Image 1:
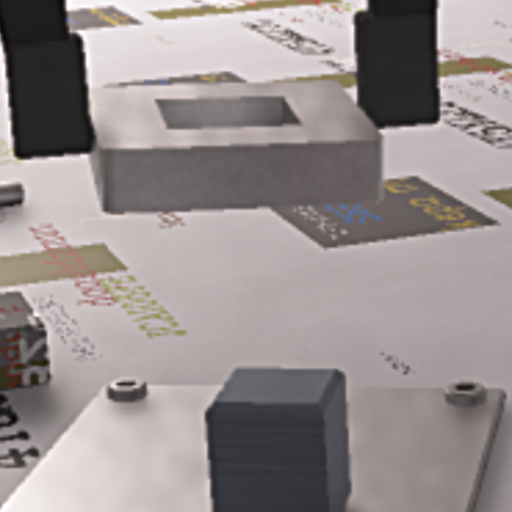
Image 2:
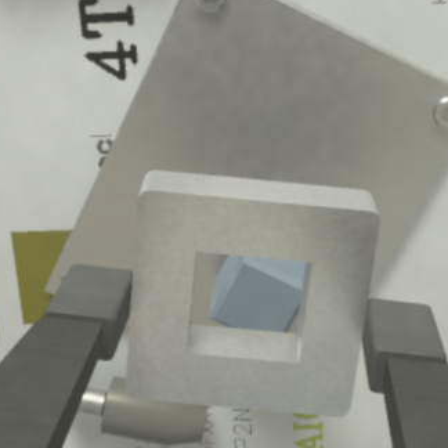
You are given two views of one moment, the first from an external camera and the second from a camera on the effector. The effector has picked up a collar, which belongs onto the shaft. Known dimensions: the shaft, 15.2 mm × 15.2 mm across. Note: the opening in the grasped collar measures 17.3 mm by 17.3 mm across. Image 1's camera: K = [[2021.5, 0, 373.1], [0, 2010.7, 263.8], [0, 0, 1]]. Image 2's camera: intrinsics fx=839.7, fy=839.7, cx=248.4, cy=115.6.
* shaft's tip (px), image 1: [276, 385]
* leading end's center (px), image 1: [227, 173]
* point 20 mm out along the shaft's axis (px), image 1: [266, 235]
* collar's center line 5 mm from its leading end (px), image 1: [227, 136]
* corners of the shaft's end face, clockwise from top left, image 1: [237, 367], [335, 368], [317, 403], [214, 402]
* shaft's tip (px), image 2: [259, 305]
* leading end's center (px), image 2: [248, 281]
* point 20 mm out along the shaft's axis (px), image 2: [254, 361]
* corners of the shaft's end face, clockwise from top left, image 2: [243, 262], [305, 291], [274, 346], [214, 318]
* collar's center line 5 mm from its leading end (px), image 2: [248, 297]
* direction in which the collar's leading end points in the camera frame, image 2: [0.00, -0.30, 0.95]
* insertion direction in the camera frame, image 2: [0.05, -0.26, 0.96]
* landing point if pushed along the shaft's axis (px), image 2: [255, 223]
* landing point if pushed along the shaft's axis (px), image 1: [239, 347]
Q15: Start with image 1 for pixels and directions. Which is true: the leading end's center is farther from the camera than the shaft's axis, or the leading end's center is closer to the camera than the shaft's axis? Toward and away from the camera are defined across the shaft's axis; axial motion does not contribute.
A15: farther
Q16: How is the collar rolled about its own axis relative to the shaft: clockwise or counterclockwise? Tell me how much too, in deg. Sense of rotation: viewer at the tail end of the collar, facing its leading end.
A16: counterclockwise, 20°
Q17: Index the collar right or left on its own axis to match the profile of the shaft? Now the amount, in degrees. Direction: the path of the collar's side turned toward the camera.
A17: left, 20°
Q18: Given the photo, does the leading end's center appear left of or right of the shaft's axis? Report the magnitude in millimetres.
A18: left, 4.5 mm
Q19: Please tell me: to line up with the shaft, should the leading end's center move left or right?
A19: right
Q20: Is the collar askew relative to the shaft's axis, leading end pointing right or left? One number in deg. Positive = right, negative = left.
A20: -3
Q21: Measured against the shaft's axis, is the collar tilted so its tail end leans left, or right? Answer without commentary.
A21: right
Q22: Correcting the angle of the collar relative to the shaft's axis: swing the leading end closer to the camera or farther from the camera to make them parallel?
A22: closer
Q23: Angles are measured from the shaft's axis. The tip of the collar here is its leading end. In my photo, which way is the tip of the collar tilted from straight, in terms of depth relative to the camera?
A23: Away from the camera
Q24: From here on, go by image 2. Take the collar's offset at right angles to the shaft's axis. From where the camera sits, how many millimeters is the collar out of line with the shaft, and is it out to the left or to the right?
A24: 2.3 mm, to the left
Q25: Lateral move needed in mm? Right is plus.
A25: 2.3 mm
